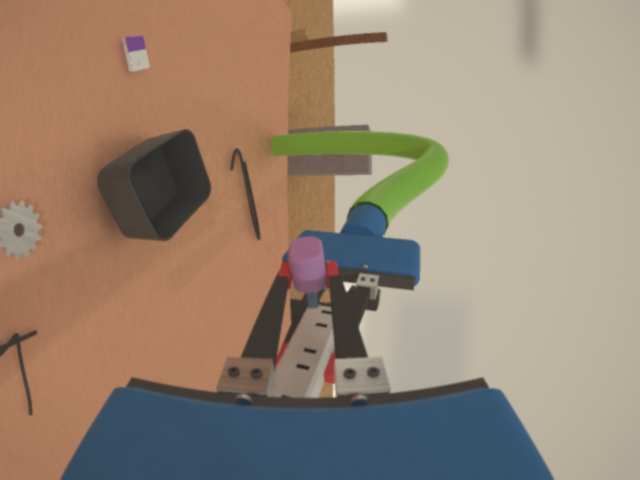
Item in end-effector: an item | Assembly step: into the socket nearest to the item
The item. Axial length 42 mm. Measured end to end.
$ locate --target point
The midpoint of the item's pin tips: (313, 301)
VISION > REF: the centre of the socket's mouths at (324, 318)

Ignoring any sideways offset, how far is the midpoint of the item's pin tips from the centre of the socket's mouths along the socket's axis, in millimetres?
10.5 mm

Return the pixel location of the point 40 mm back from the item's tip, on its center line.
(305, 250)

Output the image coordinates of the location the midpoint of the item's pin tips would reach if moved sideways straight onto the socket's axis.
(323, 307)

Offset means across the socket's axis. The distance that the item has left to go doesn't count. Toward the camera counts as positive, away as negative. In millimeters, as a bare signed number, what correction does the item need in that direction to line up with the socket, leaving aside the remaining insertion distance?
6.3

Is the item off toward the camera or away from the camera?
away from the camera

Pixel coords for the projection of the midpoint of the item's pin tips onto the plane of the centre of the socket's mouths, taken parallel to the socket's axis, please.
(314, 313)

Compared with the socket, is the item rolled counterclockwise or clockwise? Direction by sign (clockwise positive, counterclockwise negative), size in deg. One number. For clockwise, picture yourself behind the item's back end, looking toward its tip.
-22.5

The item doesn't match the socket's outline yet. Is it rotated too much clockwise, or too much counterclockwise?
It's rotated too much counterclockwise.

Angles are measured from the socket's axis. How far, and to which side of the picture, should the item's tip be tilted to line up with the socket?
2.0° to the left

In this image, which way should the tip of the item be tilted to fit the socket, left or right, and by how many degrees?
Left, 2.0 degrees

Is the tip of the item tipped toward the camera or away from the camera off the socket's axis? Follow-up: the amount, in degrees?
Toward, 2.1°

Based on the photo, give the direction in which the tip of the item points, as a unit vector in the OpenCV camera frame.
[0.09, 0.90, 0.43]

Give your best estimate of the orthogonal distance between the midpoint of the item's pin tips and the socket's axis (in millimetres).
8.9 mm
